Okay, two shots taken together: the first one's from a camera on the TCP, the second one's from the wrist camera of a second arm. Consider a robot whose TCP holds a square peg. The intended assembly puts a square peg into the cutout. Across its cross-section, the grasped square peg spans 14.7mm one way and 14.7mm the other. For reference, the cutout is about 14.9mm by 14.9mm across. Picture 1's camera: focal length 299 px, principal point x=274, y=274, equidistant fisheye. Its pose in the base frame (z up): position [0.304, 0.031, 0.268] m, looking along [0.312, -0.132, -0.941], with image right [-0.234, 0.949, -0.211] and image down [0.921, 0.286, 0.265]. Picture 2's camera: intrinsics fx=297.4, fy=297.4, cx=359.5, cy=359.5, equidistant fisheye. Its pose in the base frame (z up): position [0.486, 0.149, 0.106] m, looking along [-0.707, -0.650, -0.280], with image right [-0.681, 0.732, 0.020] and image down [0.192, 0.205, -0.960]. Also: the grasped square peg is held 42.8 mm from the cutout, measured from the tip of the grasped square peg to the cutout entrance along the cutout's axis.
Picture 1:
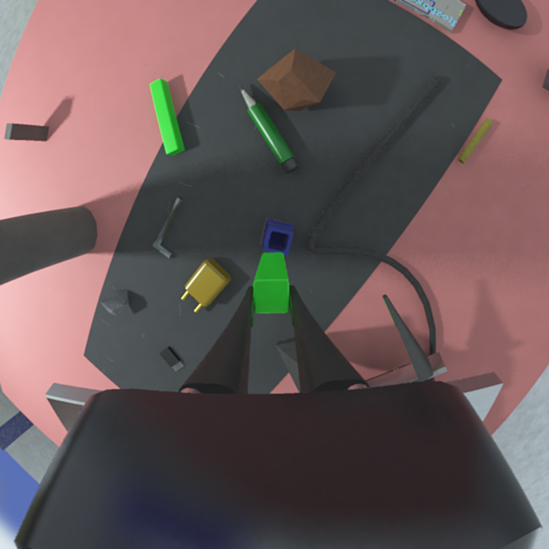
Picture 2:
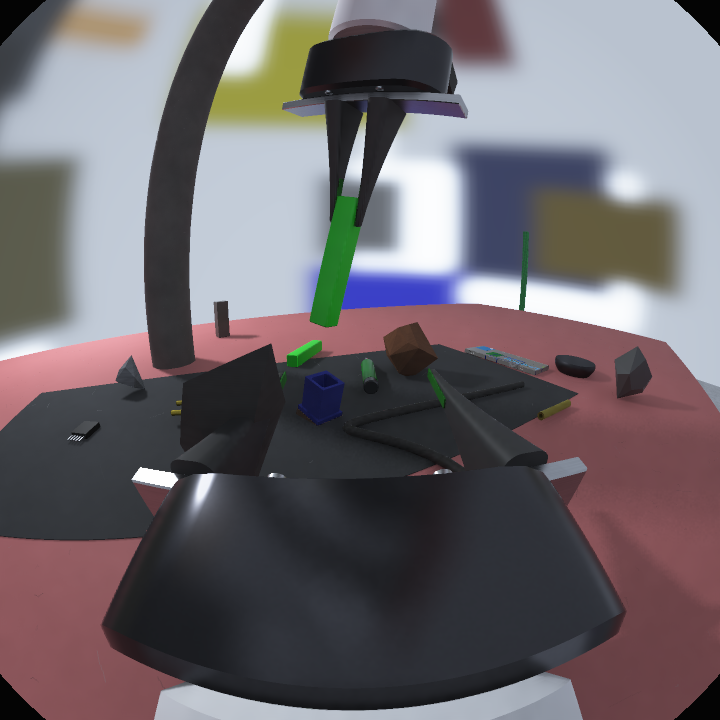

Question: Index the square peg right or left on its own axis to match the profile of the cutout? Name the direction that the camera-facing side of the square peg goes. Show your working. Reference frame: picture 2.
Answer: Across its tip, its midline runs from x=315, y=320 to x=331, y=326
Matched to the cutout, that would run from x=317, y=320 to x=330, y=326
So it's rolled about 15° right
Final answer: Left
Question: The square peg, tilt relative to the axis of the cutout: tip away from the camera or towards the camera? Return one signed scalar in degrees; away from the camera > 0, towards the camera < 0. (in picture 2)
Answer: -7
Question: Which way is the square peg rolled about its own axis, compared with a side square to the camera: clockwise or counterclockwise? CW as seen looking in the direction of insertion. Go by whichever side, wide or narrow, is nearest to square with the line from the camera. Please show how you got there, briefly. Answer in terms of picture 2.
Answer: Across its tip, its midline runs from x=315, y=320 to x=331, y=326
Square to the camera, that would run from x=313, y=321 to x=333, y=325
So it's rolled about 32° clockwise
Final answer: Clockwise
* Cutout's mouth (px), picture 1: x=278, y=241
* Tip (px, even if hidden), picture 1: x=273, y=263
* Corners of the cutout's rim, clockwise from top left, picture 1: x=271, y=230, x=289, y=235, x=285, y=252, x=267, y=248
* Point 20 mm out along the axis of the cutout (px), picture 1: x=279, y=247
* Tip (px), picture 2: x=323, y=323
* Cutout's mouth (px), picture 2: x=324, y=379
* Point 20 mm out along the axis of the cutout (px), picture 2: x=329, y=355
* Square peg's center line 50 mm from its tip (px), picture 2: x=340, y=248
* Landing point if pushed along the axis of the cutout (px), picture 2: x=314, y=379
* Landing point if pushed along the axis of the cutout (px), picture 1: x=272, y=248
